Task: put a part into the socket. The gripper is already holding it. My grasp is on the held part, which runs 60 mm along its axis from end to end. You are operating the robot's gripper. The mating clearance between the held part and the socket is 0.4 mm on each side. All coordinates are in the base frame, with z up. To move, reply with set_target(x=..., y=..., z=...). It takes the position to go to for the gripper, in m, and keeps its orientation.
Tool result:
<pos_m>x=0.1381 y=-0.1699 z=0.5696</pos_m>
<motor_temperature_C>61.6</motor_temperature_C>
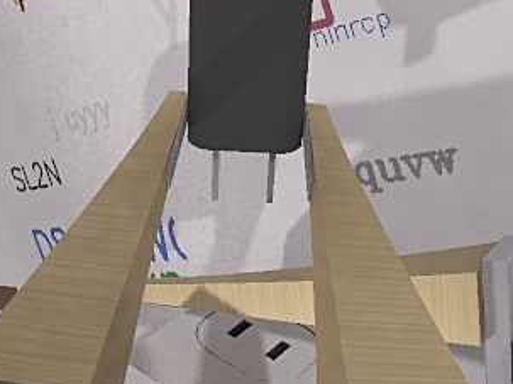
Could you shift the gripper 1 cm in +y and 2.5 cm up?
set_target(x=0.1381, y=-0.1599, z=0.5946)
